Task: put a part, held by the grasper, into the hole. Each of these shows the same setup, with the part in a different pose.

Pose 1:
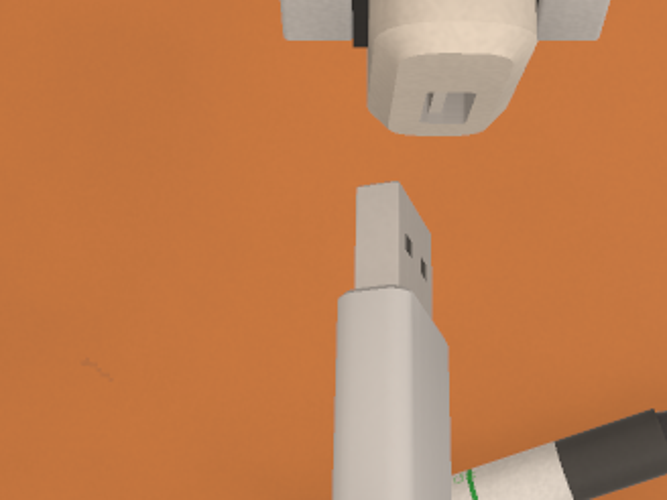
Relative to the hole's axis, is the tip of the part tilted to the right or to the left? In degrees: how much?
0 deg

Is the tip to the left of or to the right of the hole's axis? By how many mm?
left, 5.5 mm

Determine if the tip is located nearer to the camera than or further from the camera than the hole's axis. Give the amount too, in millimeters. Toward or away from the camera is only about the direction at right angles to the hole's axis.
further, 0.4 mm
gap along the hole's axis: 10.6 mm

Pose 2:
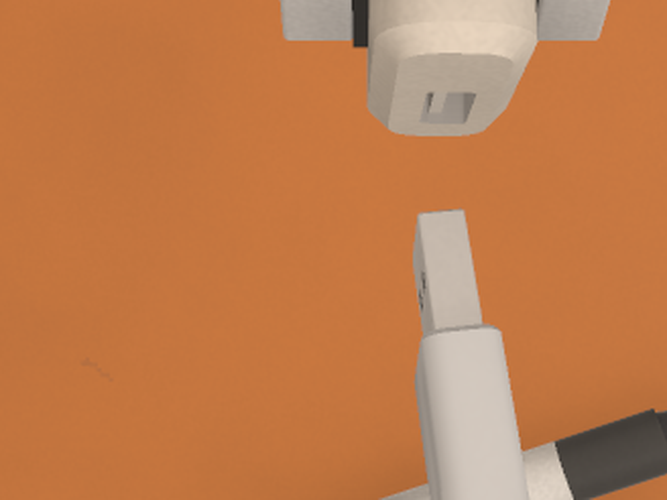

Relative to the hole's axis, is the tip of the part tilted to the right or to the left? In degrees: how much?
left, 7 deg

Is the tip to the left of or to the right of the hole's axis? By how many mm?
left, 1.2 mm

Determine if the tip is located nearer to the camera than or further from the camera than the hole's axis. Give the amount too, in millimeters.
nearer, 4.0 mm
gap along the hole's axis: 13.8 mm

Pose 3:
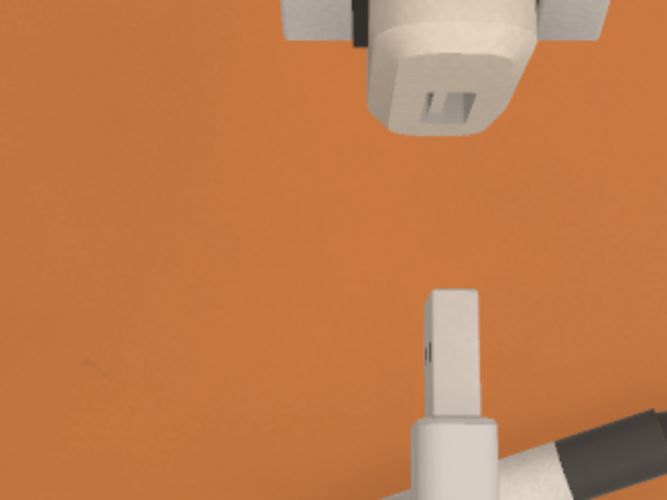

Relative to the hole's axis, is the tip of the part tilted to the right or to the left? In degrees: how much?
0 deg

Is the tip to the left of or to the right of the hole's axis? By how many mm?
0.0 mm

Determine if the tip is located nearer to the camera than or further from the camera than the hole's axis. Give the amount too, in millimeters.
0.0 mm
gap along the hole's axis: 19.4 mm

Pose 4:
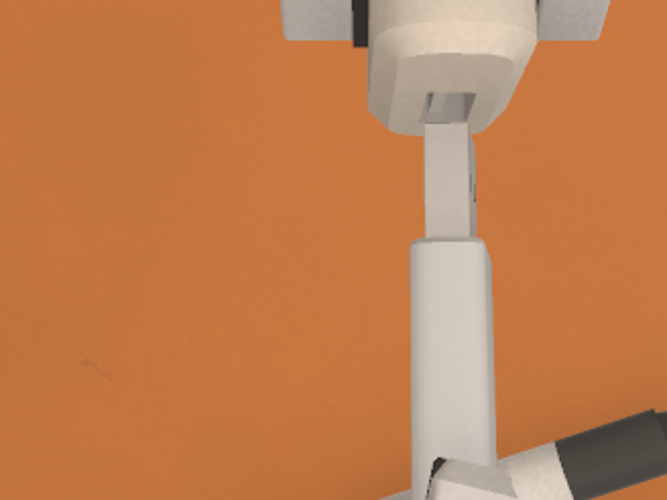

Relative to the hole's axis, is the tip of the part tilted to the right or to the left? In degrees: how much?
0 deg

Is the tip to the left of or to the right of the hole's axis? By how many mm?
right, 0.3 mm

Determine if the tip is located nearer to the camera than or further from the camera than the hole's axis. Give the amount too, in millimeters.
further, 2.0 mm
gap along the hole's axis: 2.3 mm

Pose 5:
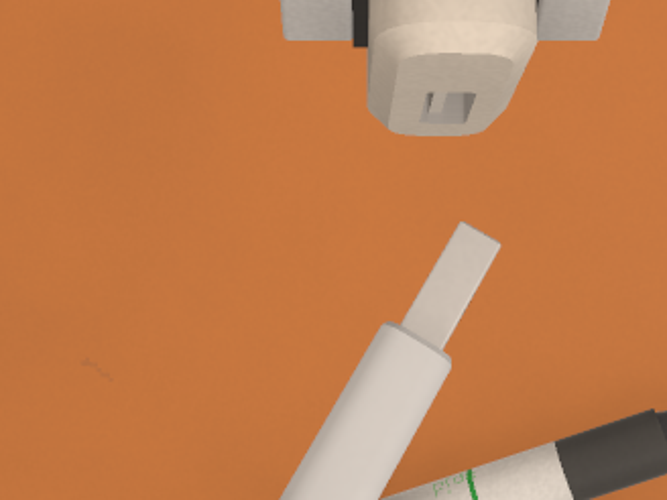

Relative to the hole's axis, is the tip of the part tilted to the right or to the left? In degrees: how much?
right, 30 deg

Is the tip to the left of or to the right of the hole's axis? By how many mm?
right, 2.5 mm

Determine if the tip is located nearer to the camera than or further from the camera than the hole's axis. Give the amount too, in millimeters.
nearer, 3.2 mm
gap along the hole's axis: 14.9 mm

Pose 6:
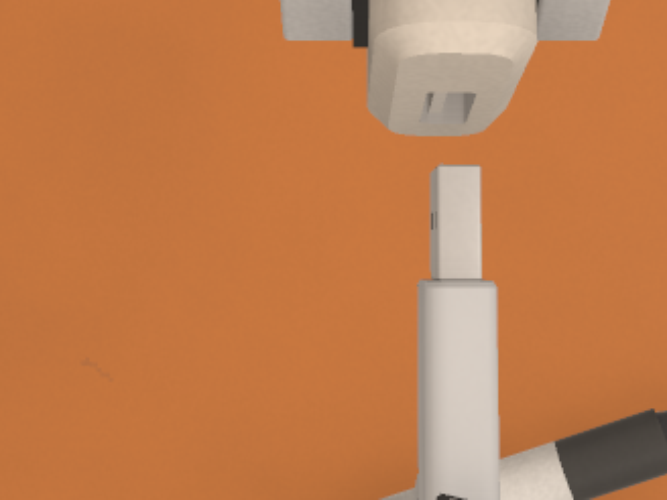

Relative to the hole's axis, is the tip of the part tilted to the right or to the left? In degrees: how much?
0 deg

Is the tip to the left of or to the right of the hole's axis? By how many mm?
right, 0.7 mm

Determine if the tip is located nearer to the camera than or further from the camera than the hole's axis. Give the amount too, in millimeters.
further, 7.6 mm
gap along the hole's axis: 4.6 mm
